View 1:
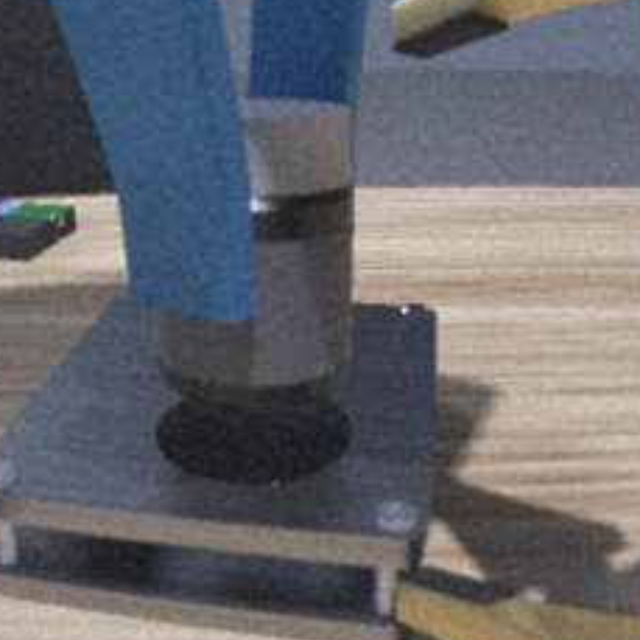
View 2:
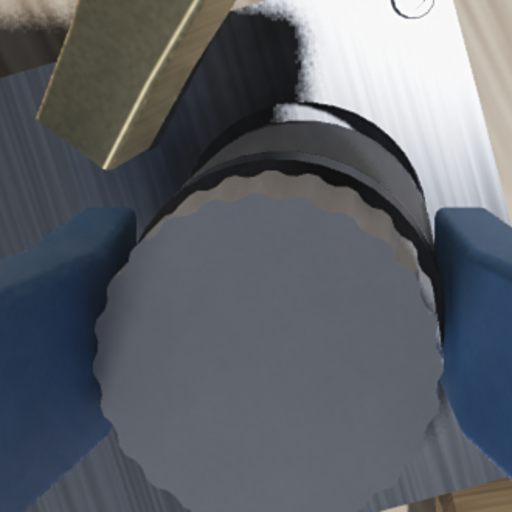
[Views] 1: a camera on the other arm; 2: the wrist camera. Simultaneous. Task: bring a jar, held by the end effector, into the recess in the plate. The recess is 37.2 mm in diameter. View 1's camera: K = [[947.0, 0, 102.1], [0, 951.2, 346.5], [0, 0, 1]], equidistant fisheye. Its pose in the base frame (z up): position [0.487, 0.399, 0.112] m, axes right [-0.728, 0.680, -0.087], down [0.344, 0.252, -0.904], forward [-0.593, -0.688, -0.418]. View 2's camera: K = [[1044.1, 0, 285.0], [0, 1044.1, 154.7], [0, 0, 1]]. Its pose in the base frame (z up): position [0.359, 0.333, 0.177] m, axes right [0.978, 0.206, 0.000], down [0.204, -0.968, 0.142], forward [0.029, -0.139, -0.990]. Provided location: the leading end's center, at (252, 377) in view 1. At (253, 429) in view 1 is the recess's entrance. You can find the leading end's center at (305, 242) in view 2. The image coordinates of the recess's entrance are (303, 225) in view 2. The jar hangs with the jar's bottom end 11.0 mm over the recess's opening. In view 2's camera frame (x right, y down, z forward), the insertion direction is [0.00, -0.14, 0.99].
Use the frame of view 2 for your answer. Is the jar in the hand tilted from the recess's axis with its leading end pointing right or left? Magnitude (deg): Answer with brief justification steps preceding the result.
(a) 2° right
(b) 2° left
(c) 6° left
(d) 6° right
Leading end at (305, 242)
30 mm back along its center line: (284, 308)
If it were straight, that would be at (310, 303)
The difference has a component of 26.4 px left
At about 9.01 px/mm, that's 26.4 / 9.01 = 2.9 mm
Its rear end leans asin(2.9 / 30) = 6° that way, so its leading end points right
Final answer: d

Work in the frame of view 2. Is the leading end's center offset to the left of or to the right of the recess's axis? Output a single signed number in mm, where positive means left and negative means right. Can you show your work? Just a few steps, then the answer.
Leading end at (305, 242), recess at (303, 225)
Gap along the axis ≈ 11.0 mm
Pushed straight in, it lands at (304, 225)
Its miss has a component of 0.4 px right
Scale that way ≈ 6.68 px/mm
Offset = 0.4 / 6.68 = 0.1 mm
Final answer: -0.1

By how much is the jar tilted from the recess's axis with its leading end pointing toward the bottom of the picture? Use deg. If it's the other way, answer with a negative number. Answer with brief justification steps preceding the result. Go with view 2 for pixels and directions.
Leading end at (305, 242)
30 mm back along its center line: (284, 308)
If it were straight, that would be at (310, 303)
The difference has a component of 5.1 px toward the bottom of the picture
At about 8.73 px/mm, that's 5.1 / 8.73 = 0.6 mm
Its rear end leans asin(0.6 / 30) = 1° that way, so its leading end points toward the top of the picture
Final answer: -1

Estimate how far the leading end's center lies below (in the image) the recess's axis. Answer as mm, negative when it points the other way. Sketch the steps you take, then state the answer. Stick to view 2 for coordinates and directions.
Leading end at (305, 242), recess at (303, 225)
Gap along the axis ≈ 11.0 mm
Pushed straight in, it lands at (304, 225)
Its miss has a component of 0.6 px toward the bottom of the picture
Scale that way ≈ 6.54 px/mm
Offset = 0.6 / 6.54 = 0.1 mm
Final answer: 0.1

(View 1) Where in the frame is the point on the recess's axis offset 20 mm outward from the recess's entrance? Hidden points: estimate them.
(252, 331)

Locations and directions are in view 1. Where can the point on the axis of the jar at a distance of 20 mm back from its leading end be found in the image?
(252, 269)

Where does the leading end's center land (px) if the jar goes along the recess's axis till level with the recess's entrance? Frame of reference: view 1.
(253, 429)
